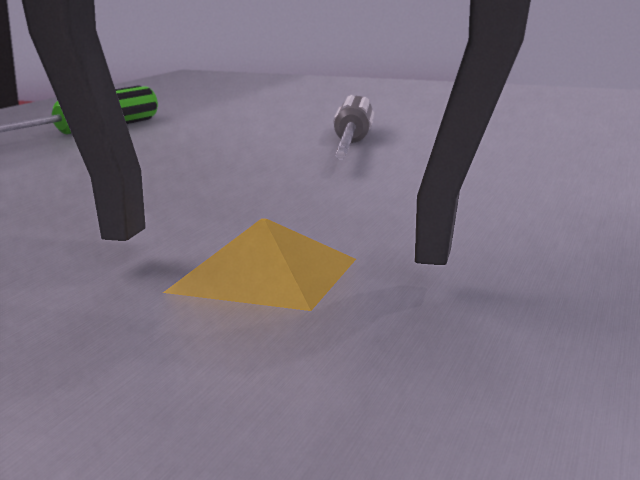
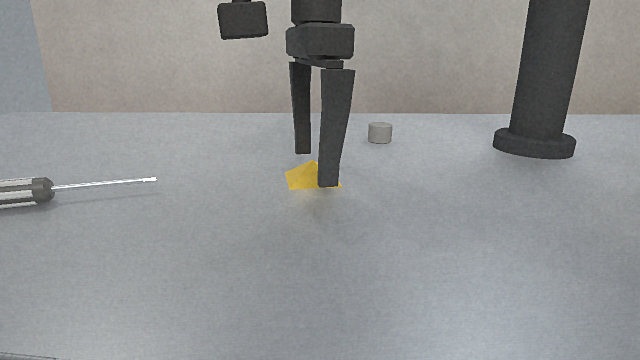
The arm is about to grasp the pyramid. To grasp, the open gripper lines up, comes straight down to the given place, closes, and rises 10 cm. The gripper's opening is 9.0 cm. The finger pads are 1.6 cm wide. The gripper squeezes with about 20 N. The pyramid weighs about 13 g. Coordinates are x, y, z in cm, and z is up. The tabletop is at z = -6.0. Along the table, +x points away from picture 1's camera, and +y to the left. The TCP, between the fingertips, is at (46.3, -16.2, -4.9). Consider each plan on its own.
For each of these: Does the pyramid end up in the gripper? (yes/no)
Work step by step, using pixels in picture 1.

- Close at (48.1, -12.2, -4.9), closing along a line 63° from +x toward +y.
Open fingertips: (49, 210) and (272, 246)
Their height above the table: 1.1 cm
Way in: a finger hits the pyramid at (271, 236).
Answer: no

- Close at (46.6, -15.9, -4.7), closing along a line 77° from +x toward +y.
Open fingertips: (128, 227) and (407, 245)
Their height above the table: 1.3 cm
Way in: clear.
The fingers overlap it by 0.6 cm from their tips.
They meet a corner or a slope.
That's too steep for friction to hold.
Answer: no
